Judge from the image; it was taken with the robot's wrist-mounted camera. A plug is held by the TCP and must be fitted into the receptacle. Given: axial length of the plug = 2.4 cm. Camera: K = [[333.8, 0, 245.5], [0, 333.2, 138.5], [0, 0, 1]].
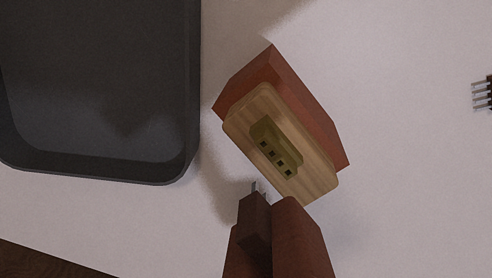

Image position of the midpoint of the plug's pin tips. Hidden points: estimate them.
(270, 200)

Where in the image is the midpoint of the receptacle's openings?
(276, 159)

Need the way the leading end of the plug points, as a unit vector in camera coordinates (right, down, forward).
[0.05, -0.47, 0.88]

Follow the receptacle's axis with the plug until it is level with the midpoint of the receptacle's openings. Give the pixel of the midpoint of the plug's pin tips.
(272, 158)

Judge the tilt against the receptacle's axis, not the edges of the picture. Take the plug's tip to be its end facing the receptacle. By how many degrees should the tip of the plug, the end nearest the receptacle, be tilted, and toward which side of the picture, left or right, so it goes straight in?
3° to the right

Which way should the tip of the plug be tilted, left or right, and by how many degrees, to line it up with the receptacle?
Right, 3 degrees

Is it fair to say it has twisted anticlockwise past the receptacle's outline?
No

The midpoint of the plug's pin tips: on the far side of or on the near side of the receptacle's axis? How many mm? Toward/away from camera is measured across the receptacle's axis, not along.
0 mm

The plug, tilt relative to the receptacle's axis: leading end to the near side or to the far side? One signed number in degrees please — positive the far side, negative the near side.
-4

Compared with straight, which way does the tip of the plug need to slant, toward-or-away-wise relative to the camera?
Away from the camera
